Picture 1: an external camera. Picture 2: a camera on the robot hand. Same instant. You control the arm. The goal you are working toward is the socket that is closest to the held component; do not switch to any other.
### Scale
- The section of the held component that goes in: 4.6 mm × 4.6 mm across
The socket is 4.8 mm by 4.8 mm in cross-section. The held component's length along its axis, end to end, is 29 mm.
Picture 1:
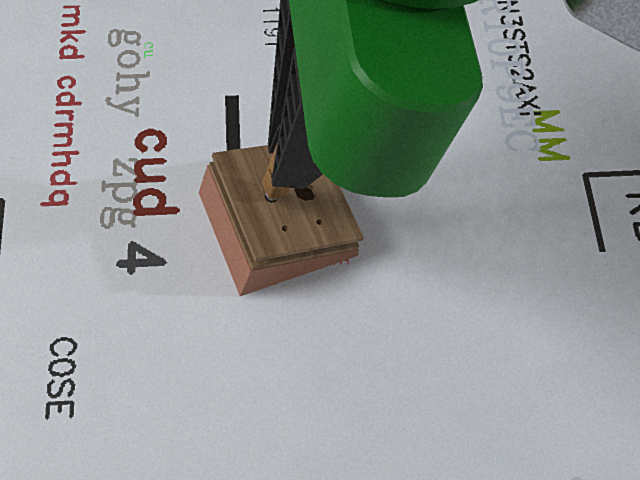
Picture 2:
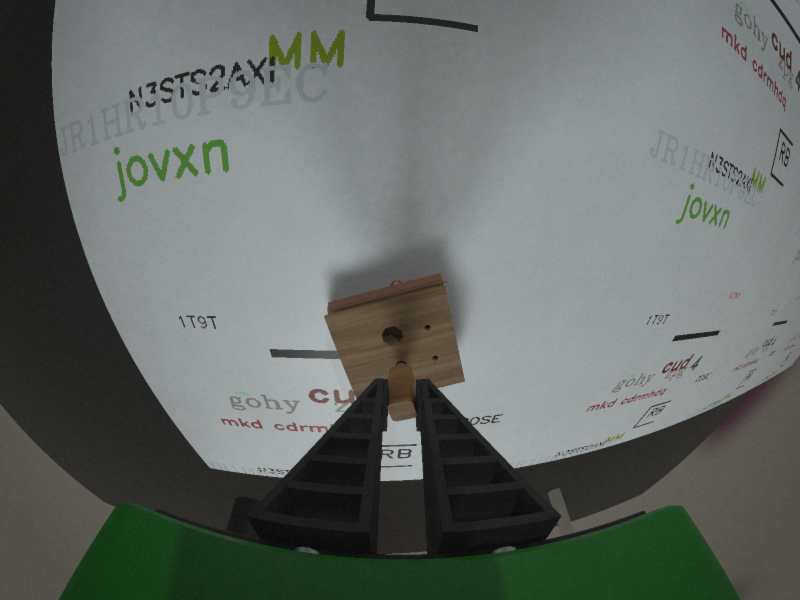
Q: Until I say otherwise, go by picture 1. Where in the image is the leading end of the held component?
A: (271, 197)
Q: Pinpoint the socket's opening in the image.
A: (271, 197)
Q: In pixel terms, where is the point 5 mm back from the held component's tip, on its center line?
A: (274, 189)
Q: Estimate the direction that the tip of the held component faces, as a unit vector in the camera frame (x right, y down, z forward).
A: [-0.28, 0.55, 0.79]
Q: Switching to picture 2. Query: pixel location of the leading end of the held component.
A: (401, 366)
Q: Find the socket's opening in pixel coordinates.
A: (401, 366)
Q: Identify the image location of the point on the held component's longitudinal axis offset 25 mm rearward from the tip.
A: (402, 403)
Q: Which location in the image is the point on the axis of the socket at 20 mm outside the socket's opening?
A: (401, 394)
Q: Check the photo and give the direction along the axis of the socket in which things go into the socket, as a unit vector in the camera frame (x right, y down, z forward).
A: [0.00, -0.33, 0.94]
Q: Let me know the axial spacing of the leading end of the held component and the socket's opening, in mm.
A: 0.2 mm
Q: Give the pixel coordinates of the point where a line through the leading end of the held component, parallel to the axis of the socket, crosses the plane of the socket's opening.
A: (401, 366)
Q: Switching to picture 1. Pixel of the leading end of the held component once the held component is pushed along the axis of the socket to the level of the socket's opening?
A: (271, 197)
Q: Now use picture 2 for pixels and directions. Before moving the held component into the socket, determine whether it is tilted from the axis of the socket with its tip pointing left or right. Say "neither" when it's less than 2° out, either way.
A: neither
